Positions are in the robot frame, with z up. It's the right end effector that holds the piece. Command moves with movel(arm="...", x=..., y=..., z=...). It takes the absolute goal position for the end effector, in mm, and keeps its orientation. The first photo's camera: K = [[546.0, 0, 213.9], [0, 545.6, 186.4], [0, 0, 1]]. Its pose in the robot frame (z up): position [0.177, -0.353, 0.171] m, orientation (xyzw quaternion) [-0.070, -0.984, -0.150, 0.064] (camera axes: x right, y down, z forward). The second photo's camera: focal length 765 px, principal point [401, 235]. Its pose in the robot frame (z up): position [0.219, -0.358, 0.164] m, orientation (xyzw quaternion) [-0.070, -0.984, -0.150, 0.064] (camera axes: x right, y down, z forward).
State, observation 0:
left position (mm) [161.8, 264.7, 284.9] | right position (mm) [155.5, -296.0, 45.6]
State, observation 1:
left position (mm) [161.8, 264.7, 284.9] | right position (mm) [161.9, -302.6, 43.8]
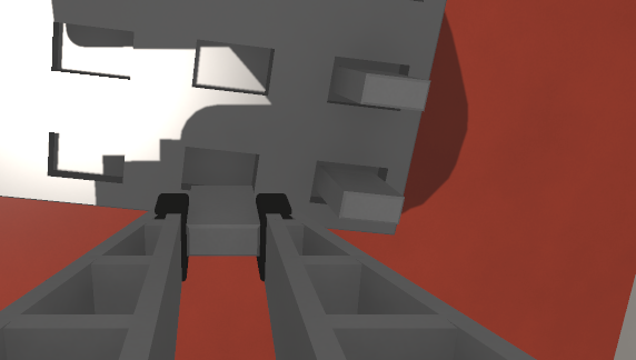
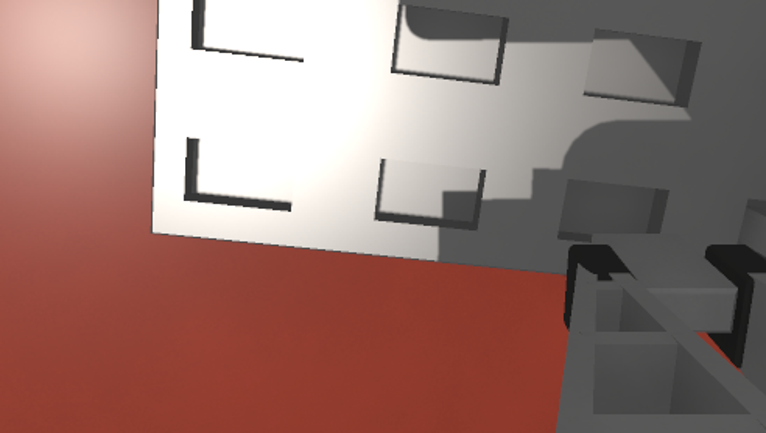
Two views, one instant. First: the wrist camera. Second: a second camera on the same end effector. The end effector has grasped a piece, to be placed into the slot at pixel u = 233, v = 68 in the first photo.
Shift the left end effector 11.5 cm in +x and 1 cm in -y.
movel(arm="left", x=276.8, y=254.7, z=284.9)

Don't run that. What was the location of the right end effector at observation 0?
[155.5, -296.0, 45.6]

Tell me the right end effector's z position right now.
43.8 mm
